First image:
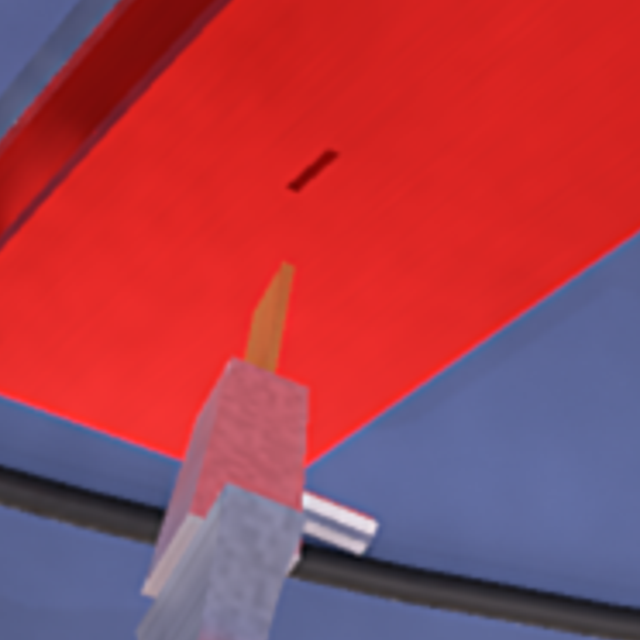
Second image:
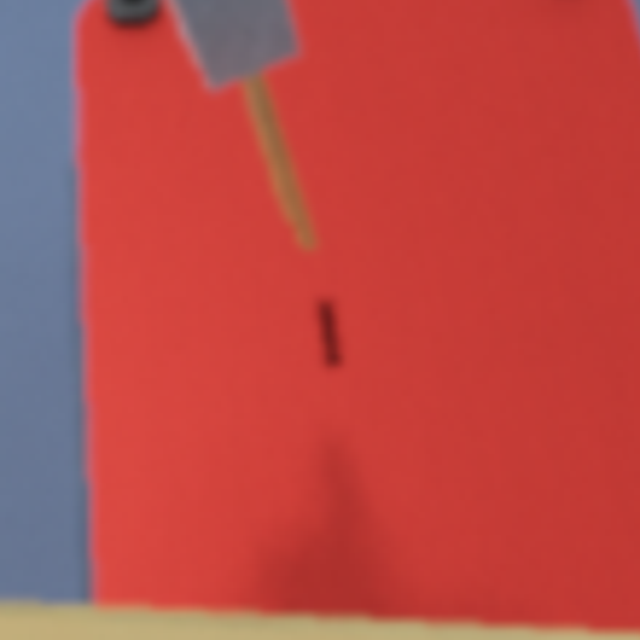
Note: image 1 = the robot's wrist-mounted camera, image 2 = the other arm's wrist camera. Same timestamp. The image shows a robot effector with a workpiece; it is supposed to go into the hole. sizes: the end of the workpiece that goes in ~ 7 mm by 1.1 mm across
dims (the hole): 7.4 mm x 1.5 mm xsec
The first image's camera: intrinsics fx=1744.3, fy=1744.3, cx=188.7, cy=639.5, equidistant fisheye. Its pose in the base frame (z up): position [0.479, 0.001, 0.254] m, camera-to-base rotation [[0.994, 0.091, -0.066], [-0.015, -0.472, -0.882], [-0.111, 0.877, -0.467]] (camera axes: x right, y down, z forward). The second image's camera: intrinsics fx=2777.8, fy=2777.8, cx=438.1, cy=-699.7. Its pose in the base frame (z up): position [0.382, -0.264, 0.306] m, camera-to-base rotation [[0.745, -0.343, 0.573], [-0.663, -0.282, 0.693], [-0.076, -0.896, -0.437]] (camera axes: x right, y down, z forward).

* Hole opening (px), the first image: (312, 171)
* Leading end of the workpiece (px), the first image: (274, 288)
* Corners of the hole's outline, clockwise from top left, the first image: (284, 187), (328, 148), (340, 154), (297, 193)
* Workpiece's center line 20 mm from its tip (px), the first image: (247, 428)
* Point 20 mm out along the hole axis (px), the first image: (312, 333)
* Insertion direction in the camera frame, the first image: [0.04, -0.90, 0.43]
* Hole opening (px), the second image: (329, 333)
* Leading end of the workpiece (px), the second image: (299, 226)
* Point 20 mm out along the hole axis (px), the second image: (326, 142)
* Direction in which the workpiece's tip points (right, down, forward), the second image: [0.25, 0.92, 0.30]
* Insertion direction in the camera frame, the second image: [0.00, 0.90, 0.43]
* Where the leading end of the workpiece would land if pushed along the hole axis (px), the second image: (302, 362)
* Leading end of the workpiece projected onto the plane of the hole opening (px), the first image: (276, 175)

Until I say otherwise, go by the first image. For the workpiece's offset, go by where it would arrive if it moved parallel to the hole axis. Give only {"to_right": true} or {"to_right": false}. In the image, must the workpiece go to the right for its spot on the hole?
{"to_right": true}

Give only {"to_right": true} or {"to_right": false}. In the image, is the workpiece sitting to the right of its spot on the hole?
{"to_right": false}

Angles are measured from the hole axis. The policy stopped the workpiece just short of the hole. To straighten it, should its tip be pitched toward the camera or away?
Its tip should be pitched toward the camera.

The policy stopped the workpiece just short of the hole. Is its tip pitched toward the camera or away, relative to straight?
Its tip is pitched away from the camera.

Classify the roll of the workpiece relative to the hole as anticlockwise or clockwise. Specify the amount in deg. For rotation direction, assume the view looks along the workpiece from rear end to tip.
12° anticlockwise

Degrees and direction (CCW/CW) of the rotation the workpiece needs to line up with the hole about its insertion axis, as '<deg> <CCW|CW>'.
12 CW

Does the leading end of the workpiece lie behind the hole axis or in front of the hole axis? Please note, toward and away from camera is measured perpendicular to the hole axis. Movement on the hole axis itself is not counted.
Behind

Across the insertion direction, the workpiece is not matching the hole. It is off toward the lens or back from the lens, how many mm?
Back from the lens, 1 mm.

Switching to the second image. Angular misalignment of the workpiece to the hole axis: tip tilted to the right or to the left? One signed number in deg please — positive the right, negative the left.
14

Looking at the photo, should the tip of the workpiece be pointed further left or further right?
It should be pointed further left.
